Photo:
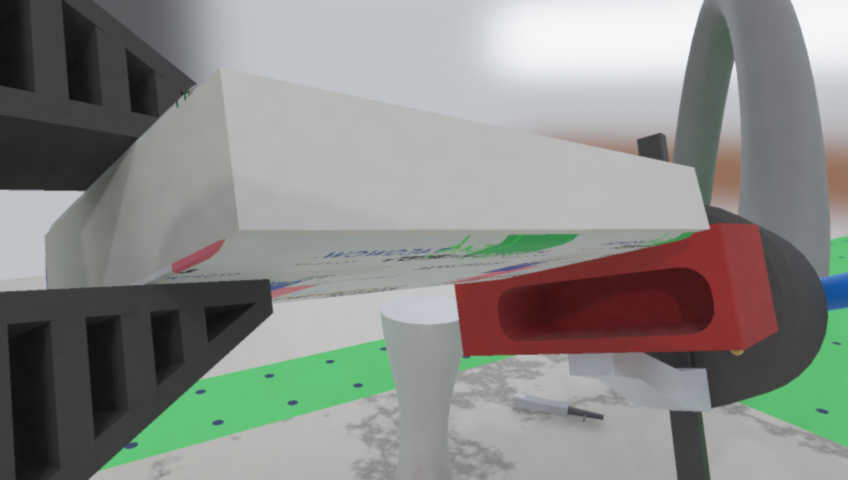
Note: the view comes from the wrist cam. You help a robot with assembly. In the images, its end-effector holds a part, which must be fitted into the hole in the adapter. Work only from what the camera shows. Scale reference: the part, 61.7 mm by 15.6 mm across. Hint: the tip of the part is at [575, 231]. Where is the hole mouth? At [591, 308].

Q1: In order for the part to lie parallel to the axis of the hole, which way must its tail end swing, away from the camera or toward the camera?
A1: Toward

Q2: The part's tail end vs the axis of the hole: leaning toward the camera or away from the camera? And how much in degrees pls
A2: Away, 1.6°

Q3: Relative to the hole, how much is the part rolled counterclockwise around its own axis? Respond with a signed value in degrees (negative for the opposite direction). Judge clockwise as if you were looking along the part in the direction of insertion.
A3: 3.8

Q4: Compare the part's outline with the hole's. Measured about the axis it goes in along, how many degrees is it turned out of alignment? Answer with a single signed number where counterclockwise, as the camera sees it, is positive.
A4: +3.8 degrees

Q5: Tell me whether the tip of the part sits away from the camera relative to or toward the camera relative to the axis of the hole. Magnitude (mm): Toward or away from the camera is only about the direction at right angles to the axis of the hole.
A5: Toward, 6.1 mm

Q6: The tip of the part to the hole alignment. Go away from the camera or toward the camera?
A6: Away

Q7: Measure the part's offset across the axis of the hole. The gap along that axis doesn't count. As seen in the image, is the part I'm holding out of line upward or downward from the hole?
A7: upward

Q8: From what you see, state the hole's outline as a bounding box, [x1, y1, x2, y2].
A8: [497, 267, 714, 341]

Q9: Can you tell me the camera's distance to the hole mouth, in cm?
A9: 16.4 cm

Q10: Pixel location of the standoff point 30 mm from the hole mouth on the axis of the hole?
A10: [532, 320]

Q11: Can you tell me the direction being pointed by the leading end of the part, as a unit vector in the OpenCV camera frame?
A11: [0.70, 0.00, 0.71]

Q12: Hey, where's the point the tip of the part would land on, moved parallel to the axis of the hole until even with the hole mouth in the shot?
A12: [601, 231]

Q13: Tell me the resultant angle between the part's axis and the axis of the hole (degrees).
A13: 1.6°
